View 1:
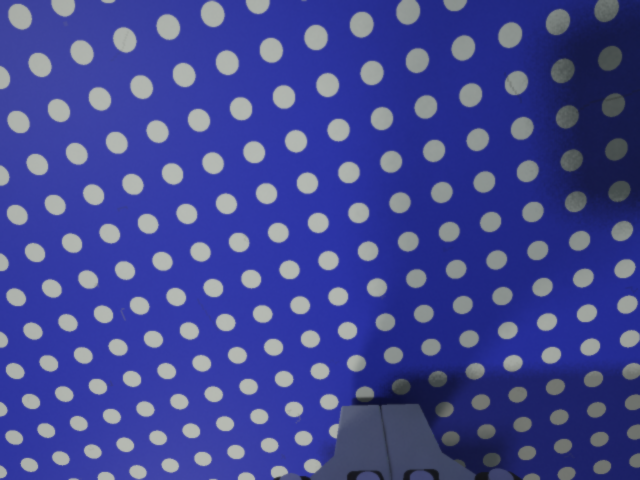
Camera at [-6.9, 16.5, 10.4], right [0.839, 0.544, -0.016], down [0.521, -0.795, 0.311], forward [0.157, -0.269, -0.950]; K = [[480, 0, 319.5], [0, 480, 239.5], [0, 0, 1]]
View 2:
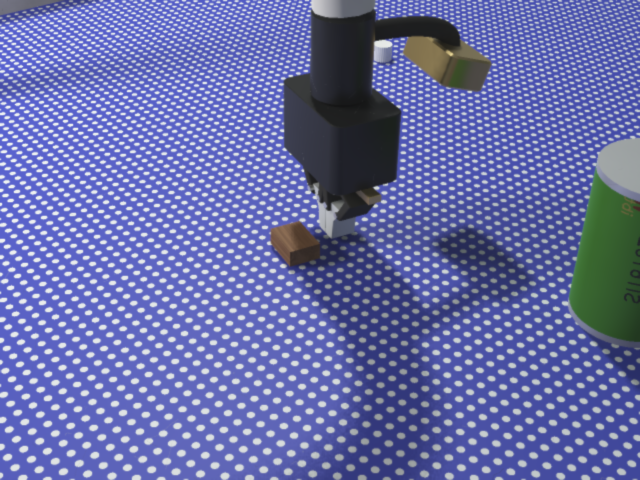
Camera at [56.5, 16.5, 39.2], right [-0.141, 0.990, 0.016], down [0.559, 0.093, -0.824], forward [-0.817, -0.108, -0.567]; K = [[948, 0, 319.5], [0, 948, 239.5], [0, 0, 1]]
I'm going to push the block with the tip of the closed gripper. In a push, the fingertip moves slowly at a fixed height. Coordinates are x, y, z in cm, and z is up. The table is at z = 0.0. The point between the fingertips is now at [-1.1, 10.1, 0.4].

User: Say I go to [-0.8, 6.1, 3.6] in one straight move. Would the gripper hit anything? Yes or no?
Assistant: No
